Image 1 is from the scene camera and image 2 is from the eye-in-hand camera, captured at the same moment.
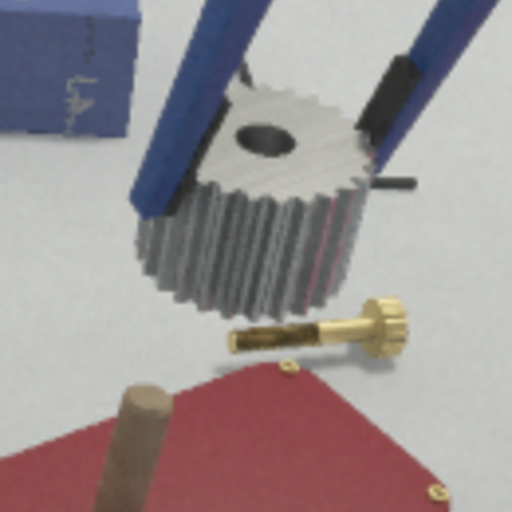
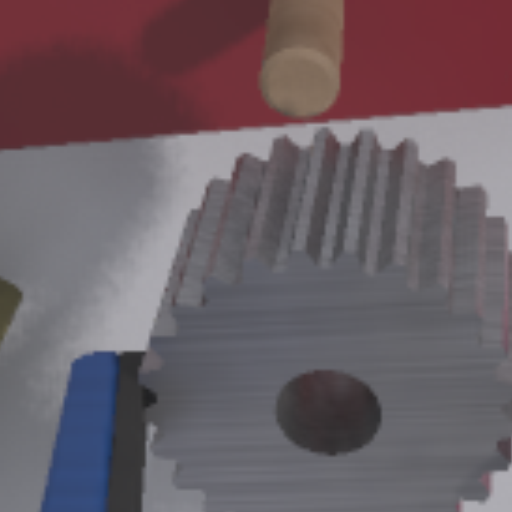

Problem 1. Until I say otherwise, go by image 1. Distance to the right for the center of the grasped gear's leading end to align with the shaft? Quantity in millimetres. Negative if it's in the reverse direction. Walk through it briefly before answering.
Leading end at [239, 259], shaft at [149, 396]
Gap along the axis ≈ 31.0 mm
Pushed straight on, it lands at [194, 406]
Its miss has a component of 46.3 px to the right
Scale that way ≈ 5.79 px/mm
Offset = 46.3 / 5.79 = 8.0 mm
Answer: -8.0

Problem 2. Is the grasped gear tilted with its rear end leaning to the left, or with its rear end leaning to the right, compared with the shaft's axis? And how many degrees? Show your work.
Leading end at [239, 259]
20 mm back along its center line: [263, 151]
If it were straight, that would be at [271, 152]
The difference has a component of 8.7 px to the left
At about 6.49 px/mm, that's 8.7 / 6.49 = 1.3 mm
Its rear end leans asin(1.3 / 20) = 4° that way, so its leading end points to the right
Answer: 4° left
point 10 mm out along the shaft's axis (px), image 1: [162, 351]
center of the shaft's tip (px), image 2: [299, 86]
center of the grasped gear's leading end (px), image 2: [348, 279]
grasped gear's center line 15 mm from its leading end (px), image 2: [335, 367]
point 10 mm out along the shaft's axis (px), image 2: [295, 130]
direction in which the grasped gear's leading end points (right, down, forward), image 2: [0.07, -0.55, 0.83]
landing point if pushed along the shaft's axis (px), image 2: [354, 126]
